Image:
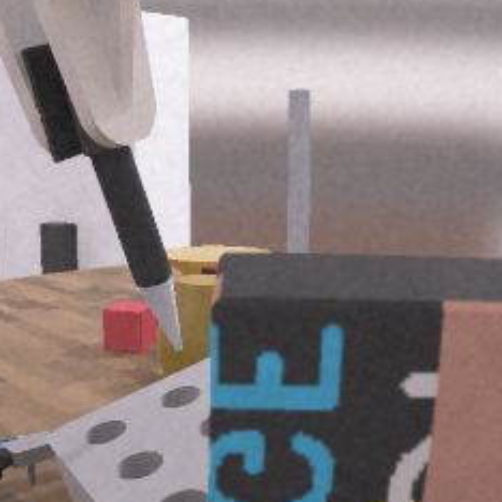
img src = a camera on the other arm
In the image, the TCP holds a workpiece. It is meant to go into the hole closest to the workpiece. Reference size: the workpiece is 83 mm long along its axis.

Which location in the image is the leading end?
(178, 348)
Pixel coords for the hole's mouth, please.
(179, 396)
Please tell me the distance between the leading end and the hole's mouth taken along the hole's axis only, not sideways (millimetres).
10.1
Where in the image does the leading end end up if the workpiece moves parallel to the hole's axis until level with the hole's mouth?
(188, 382)
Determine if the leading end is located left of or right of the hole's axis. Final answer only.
right
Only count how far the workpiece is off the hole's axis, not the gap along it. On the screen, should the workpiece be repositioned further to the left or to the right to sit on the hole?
It should be repositioned further to the left.
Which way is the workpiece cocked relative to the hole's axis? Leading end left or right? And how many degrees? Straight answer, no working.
3° right
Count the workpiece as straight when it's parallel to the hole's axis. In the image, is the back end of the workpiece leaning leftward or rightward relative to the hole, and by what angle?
Leftward, 3°
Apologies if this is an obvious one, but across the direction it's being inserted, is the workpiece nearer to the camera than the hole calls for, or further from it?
further
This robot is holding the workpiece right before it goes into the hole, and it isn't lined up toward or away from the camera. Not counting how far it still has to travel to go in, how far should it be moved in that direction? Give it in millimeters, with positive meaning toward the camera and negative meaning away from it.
+6.6 mm
